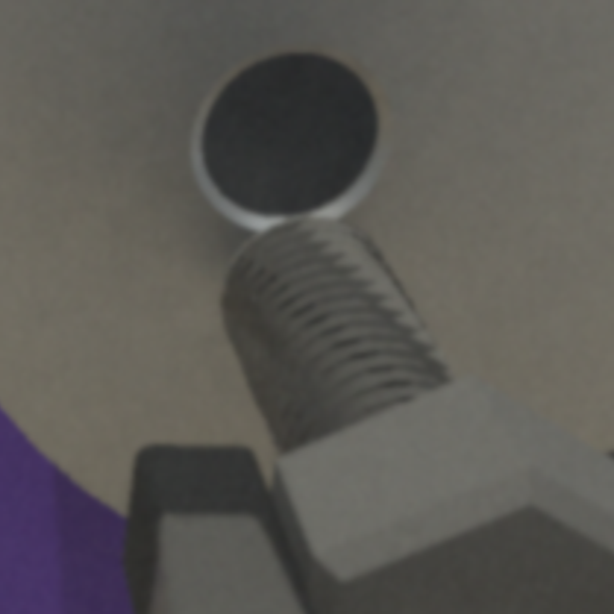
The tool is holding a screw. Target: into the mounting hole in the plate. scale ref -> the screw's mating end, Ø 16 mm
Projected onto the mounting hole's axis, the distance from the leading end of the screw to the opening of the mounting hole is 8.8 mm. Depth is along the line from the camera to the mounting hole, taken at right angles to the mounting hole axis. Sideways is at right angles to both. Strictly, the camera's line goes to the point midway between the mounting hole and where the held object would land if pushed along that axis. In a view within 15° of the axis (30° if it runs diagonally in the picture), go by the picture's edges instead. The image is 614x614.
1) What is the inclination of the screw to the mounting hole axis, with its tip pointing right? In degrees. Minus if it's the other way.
-1
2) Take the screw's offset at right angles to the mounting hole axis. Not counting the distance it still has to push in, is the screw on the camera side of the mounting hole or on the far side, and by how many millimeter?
On the far side, 10.3 mm.
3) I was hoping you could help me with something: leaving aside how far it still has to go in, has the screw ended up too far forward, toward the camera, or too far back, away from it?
back
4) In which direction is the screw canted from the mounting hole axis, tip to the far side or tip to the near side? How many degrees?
near side, 2°
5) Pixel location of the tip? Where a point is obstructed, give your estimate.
[301, 288]
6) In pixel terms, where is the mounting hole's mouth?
[291, 140]
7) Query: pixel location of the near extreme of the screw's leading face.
[271, 227]
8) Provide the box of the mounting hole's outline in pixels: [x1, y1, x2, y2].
[202, 55, 380, 222]
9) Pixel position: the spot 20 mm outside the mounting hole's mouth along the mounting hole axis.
[333, 220]
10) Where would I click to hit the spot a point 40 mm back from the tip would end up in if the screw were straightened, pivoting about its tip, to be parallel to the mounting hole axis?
[400, 513]
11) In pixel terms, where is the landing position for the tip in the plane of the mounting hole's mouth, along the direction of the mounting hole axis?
[284, 251]
